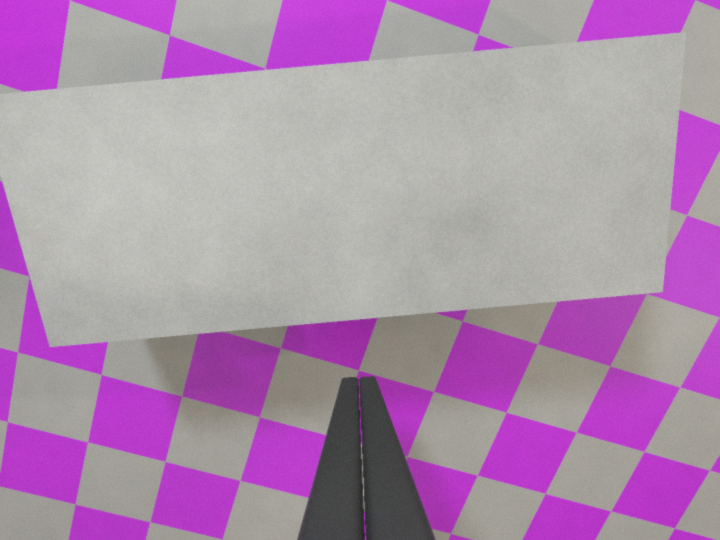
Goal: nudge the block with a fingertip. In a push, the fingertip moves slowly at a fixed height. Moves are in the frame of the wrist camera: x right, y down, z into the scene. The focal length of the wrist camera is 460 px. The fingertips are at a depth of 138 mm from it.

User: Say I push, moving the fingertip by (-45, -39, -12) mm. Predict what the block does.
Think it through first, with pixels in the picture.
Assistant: The push goes from (359, 393) to (195, 262).
In the picture, it goes mostly left.
The center of mass is at (345, 192).
The push's line passes below the center of mass.
Pushing left, below the center of mass, turns it clockwise.
Answer: It slides, and turns clockwise by about 15° (seen from above).

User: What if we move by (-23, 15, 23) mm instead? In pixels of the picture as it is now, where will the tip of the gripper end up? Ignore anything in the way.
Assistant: (295, 419)

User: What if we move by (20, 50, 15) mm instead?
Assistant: (420, 532)
